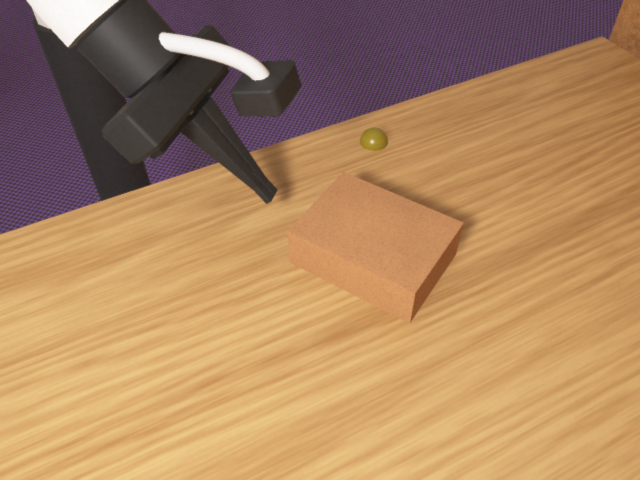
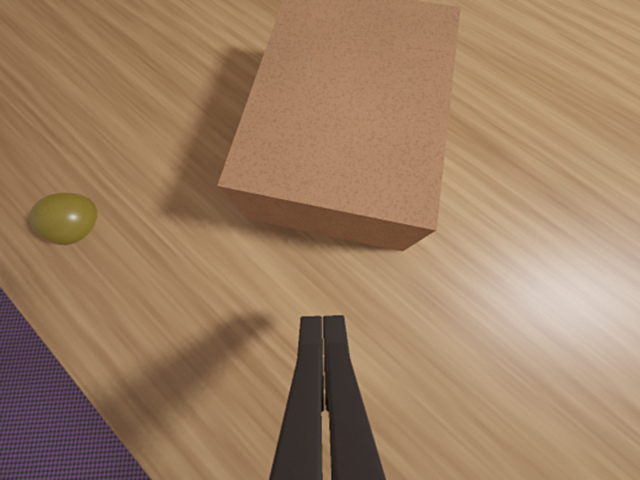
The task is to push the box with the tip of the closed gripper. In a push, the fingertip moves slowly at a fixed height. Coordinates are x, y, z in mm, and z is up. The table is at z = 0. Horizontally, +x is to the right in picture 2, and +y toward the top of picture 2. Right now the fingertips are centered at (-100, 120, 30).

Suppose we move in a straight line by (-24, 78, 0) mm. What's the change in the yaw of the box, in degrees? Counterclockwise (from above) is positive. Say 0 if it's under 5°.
-16

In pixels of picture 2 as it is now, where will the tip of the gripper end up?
(273, 154)

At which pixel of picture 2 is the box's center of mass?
(347, 119)

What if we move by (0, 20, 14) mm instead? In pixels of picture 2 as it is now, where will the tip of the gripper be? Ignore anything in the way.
(322, 268)

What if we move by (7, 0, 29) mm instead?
(345, 328)

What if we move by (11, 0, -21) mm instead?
(345, 318)

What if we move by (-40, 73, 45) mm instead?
(191, 83)
